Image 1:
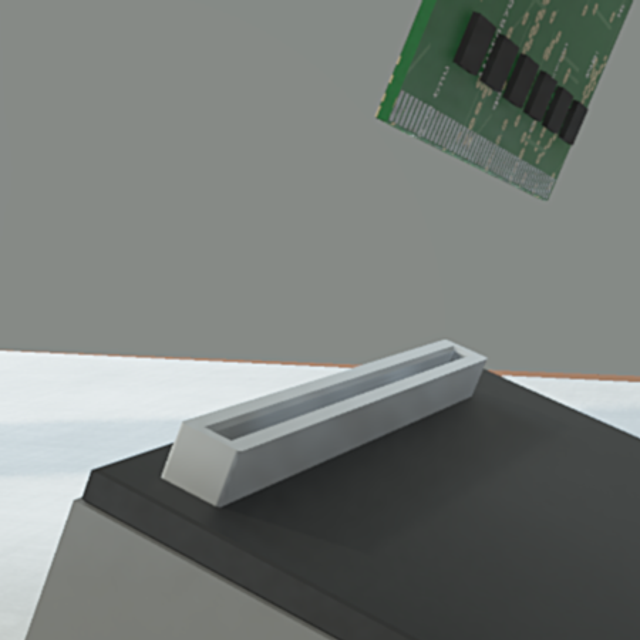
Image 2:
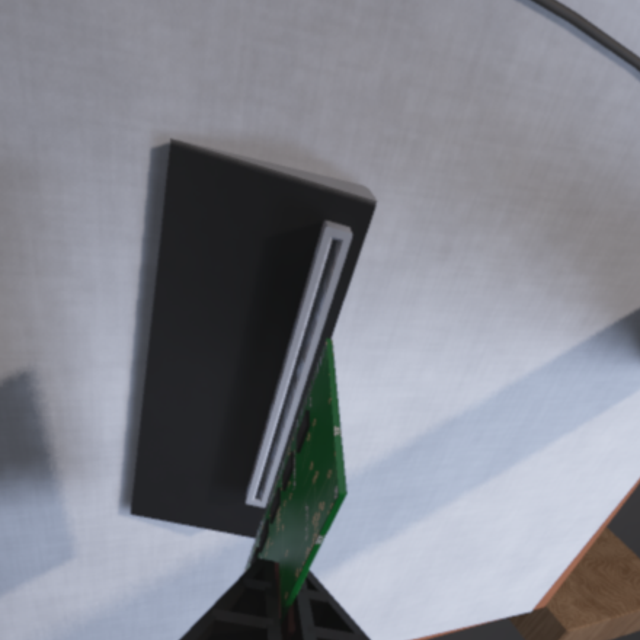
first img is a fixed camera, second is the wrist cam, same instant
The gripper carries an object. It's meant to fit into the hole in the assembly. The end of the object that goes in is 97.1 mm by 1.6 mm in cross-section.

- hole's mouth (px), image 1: [364, 383]
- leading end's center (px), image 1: [477, 168]
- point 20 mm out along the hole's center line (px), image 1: [416, 251]
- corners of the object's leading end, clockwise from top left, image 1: [380, 121], [392, 125], [544, 200], [535, 197]
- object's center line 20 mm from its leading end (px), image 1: [533, 33]
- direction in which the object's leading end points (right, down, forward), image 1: [-0.35, 0.92, 0.16]
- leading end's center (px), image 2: [279, 478]
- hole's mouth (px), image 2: [289, 392]
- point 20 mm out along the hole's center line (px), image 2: [290, 423]
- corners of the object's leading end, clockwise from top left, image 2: [323, 346], [329, 348], [249, 566], [245, 565]
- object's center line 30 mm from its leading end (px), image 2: [277, 555]
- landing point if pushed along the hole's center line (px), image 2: [279, 423]
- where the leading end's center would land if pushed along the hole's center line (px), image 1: [394, 374]

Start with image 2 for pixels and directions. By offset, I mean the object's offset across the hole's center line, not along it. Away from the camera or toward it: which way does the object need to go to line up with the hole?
toward

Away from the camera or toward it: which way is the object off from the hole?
away

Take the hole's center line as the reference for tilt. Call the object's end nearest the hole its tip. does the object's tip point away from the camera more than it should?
no

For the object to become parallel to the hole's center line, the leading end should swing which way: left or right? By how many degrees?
left, 1°

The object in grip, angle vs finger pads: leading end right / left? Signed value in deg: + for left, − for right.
+1

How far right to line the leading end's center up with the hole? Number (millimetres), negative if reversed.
+4
